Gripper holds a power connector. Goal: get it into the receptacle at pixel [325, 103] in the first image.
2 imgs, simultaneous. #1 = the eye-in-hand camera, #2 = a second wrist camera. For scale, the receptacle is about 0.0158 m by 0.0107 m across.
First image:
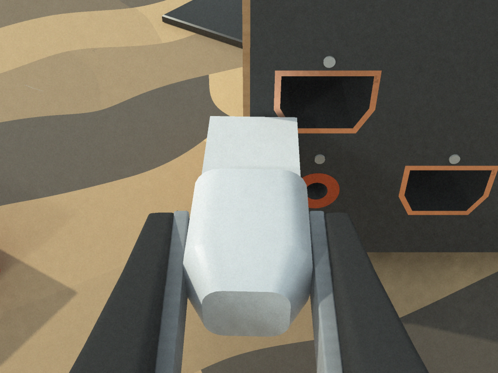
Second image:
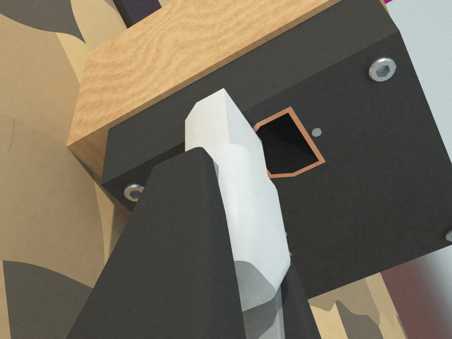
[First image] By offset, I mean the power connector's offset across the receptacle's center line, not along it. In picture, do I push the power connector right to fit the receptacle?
Yes
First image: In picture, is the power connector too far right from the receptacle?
No
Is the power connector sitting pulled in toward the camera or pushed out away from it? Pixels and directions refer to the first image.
Pushed out away from the camera, 6.0 mm.
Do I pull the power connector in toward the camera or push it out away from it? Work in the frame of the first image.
Pull it in toward the camera, 6.0 mm.
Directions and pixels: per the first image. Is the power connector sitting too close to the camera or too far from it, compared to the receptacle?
Too far
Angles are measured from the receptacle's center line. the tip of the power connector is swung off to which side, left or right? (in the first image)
right
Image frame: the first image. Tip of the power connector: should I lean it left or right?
Left.
